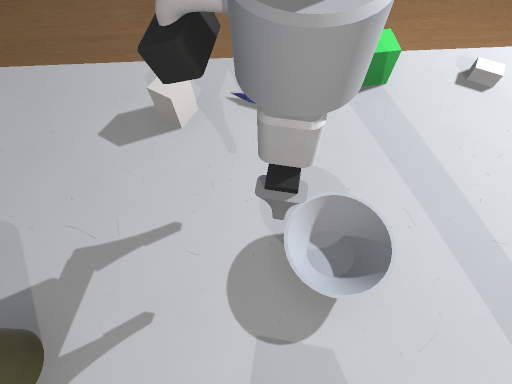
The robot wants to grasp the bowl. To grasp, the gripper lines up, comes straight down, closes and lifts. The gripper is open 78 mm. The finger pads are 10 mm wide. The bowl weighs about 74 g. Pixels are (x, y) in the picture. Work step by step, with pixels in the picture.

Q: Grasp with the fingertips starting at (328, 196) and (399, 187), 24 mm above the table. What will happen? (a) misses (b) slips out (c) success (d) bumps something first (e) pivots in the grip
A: Way in: a finger hits the bowl at (332, 192).
Answer: d
